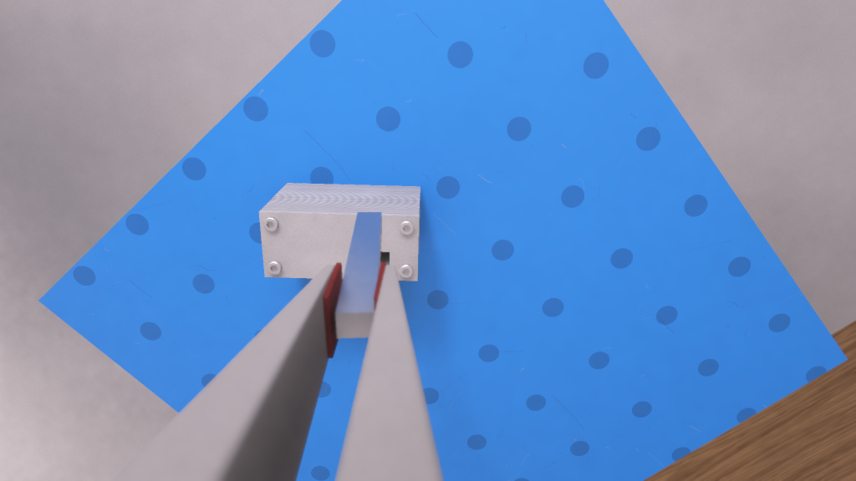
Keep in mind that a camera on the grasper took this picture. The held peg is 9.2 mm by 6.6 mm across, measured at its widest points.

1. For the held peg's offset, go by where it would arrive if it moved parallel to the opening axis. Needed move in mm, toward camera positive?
-32 mm

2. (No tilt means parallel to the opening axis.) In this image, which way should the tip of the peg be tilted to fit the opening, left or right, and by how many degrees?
Right, 3 degrees

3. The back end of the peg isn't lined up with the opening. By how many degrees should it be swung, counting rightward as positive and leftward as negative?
-3°

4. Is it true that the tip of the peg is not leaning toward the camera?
Yes
